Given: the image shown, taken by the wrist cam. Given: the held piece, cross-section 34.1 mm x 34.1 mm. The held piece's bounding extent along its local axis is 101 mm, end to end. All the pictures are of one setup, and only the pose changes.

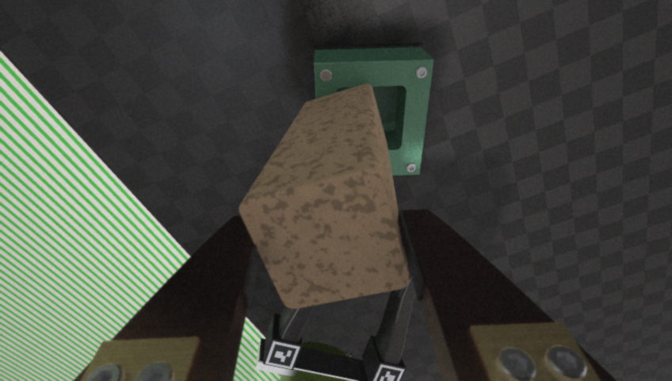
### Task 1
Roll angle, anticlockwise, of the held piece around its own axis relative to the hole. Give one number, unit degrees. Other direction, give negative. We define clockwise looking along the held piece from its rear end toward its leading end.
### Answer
16
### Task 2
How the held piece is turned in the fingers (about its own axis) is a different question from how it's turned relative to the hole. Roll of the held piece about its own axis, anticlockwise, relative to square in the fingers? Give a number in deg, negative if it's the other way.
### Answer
16
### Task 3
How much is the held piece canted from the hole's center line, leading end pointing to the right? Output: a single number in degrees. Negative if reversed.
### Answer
4
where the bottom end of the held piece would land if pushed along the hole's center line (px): [345, 121]
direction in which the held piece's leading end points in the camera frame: [0.07, -0.44, 0.89]
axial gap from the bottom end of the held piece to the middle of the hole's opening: 0.0063 m

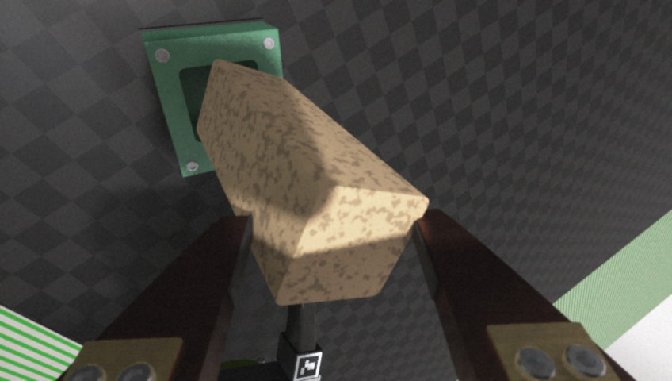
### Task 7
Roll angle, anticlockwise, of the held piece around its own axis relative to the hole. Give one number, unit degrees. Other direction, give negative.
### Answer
-25
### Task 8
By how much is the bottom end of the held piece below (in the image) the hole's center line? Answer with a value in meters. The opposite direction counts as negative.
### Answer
-0.0002
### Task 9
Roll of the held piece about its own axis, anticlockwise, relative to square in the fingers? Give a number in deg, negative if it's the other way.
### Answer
-26
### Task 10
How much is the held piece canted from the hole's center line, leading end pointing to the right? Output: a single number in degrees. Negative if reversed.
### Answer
-2
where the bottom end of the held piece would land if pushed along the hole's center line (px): [237, 100]
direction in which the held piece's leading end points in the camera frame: [-0.46, -0.52, 0.72]
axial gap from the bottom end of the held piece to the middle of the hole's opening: 0.0096 m

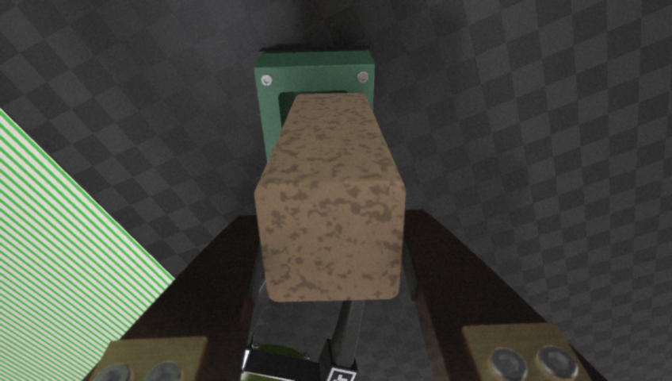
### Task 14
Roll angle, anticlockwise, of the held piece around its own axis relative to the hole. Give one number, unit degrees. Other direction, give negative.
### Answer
0
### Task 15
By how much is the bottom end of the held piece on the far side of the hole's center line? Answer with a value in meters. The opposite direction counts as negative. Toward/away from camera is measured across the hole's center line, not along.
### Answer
0.0000
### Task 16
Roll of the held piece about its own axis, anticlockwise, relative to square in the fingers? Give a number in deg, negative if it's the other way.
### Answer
0
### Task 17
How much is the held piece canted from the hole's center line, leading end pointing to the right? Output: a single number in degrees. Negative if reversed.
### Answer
1
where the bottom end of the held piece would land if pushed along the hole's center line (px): [331, 124]
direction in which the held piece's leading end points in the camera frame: [-0.01, -0.43, 0.90]
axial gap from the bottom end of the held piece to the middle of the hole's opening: 0.0047 m

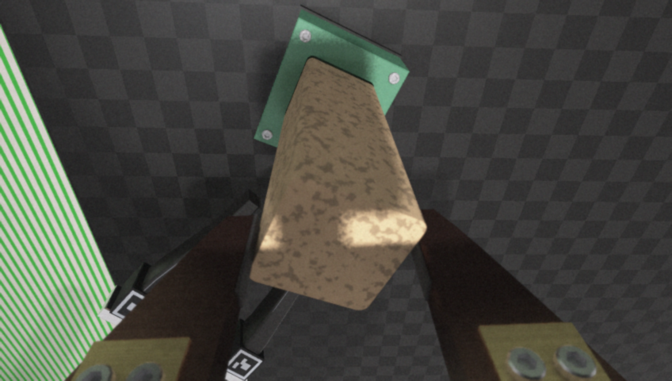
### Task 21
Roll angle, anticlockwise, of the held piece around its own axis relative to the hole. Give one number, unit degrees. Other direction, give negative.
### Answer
0
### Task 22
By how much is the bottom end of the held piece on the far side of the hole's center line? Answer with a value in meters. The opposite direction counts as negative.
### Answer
0.0000
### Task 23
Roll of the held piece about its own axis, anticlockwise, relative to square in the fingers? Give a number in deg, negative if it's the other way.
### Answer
-26
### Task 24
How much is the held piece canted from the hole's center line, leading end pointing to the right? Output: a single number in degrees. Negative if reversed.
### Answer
0
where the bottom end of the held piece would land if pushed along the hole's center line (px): [328, 102]
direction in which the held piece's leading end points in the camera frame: [-0.03, -0.55, 0.83]
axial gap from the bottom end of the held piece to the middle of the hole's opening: 0.0039 m
